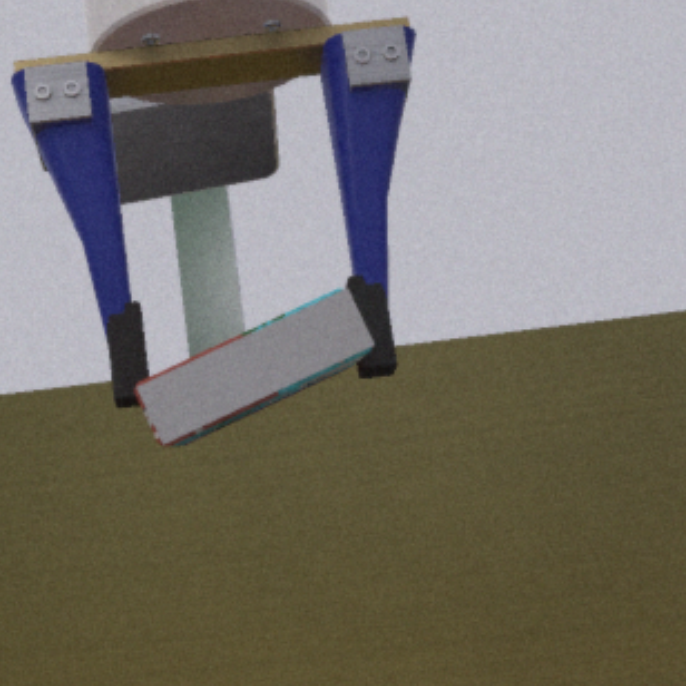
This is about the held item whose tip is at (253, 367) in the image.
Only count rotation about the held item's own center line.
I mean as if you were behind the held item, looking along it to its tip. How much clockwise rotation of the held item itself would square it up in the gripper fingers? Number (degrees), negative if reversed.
-18
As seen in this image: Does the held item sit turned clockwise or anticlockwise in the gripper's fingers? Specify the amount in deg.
anticlockwise, 18°
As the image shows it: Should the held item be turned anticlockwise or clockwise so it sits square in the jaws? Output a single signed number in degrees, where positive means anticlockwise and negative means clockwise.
-18
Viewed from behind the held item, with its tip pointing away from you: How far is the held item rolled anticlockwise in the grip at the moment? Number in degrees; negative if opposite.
-18
